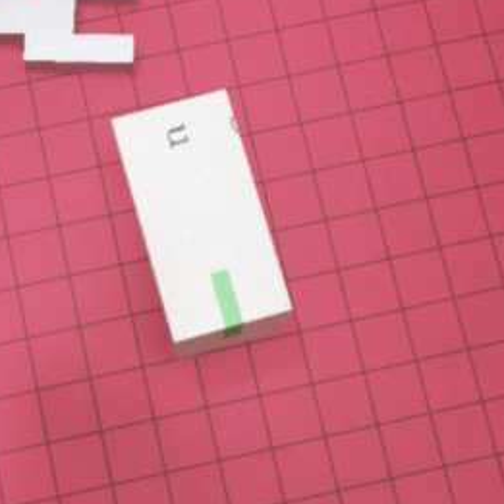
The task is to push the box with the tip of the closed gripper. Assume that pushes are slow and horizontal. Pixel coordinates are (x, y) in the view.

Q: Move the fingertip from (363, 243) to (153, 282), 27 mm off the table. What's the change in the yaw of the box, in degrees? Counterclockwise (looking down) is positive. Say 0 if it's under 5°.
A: -54
